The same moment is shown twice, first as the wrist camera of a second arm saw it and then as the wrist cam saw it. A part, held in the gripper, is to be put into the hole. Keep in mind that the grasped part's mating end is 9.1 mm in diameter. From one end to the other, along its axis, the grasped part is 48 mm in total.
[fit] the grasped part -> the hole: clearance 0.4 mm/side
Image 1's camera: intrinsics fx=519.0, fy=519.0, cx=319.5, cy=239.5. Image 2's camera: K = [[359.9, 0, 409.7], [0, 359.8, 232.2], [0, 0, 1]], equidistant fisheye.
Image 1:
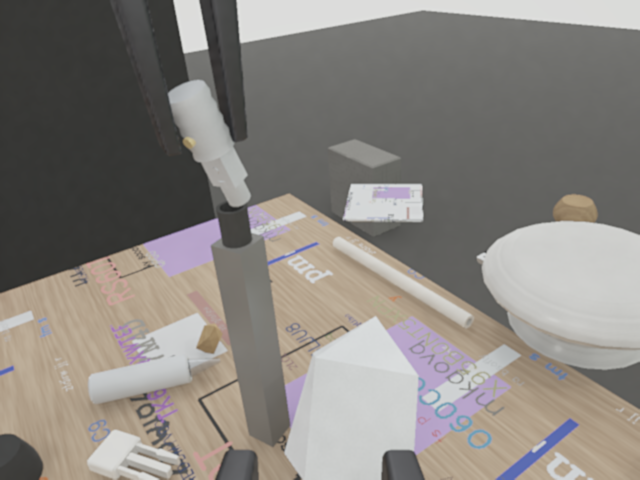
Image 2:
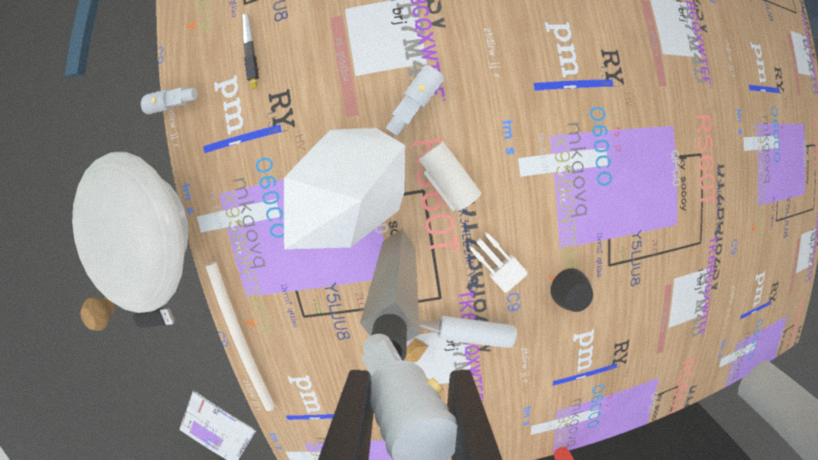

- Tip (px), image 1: (240, 199)
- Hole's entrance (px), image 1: (231, 206)
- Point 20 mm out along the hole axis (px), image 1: (223, 160)
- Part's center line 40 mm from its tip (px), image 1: (194, 111)
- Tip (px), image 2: (377, 346)
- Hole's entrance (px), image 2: (387, 351)
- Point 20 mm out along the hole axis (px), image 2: (383, 388)
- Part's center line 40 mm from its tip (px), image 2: (415, 423)
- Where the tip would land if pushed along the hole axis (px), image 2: (378, 338)
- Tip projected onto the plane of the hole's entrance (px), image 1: (241, 209)
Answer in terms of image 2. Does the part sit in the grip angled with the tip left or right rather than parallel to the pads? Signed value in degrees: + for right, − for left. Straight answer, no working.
-16.8
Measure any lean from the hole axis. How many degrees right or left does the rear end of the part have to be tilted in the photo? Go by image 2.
16.0° left.
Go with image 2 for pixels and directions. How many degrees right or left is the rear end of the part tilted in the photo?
16.0° right.
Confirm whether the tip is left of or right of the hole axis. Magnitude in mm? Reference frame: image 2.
Left, 3.5 mm
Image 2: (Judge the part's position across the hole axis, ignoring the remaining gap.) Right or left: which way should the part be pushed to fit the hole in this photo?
It should be pushed to the right.
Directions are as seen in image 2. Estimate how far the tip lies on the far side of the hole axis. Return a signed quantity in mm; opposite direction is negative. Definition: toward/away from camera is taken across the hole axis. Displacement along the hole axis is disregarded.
-4.6
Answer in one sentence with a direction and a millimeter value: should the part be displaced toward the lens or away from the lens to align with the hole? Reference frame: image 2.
It should be displaced 4.6 mm away from the lens.
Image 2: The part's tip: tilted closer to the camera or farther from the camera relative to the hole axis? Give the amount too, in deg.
Farther, 6.4 degrees
